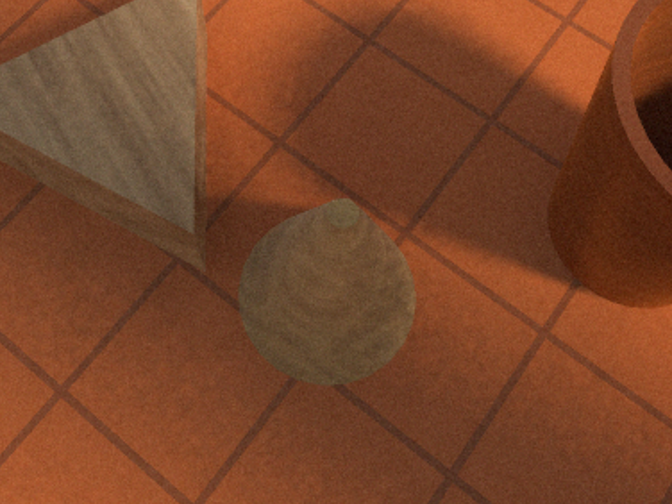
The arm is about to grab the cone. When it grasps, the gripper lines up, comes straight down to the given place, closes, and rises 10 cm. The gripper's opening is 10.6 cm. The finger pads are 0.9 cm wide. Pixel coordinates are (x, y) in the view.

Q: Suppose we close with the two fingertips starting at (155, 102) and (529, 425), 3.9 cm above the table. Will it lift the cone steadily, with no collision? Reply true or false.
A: true
